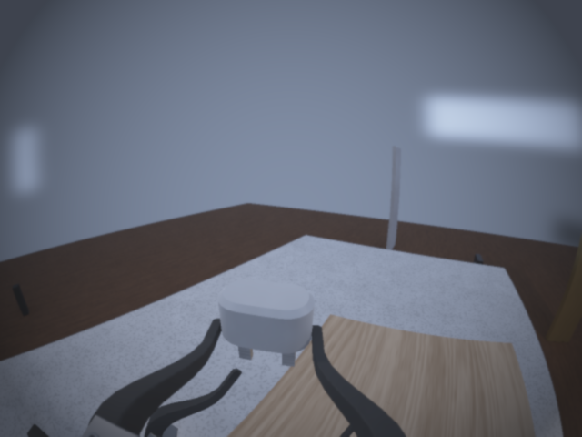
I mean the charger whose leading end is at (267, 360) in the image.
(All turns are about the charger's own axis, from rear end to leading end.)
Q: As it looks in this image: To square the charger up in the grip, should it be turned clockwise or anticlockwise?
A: anticlockwise
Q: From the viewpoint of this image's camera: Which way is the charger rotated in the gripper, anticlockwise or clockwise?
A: clockwise
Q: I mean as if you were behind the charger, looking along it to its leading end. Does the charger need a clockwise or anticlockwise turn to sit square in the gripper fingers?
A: anticlockwise
